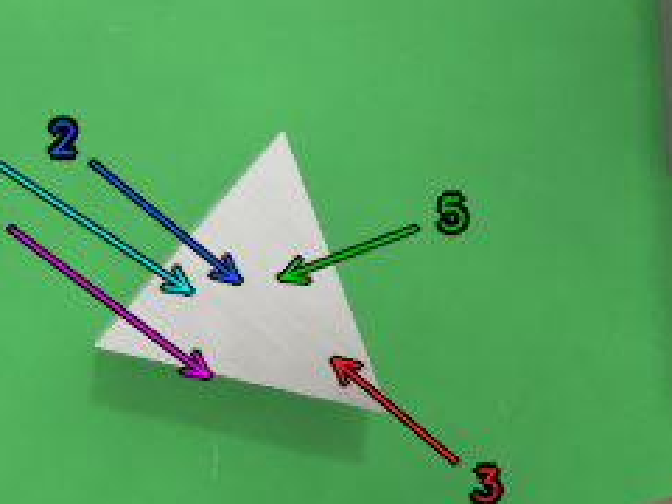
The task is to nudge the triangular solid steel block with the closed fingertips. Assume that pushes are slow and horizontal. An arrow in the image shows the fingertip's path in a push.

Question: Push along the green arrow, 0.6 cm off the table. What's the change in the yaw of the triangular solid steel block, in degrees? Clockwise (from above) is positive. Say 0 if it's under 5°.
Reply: 0
